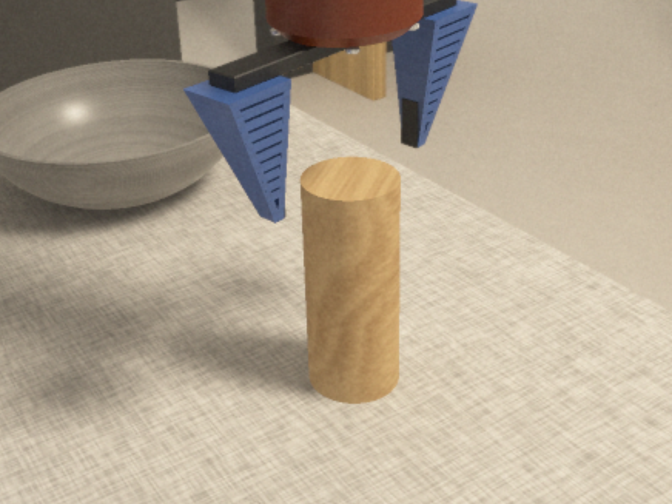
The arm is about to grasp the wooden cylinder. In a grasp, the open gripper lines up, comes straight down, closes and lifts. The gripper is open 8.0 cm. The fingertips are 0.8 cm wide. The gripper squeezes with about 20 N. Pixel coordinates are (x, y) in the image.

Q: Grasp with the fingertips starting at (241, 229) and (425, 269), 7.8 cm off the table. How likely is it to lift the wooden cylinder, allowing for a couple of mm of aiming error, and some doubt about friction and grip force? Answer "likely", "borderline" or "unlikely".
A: unlikely
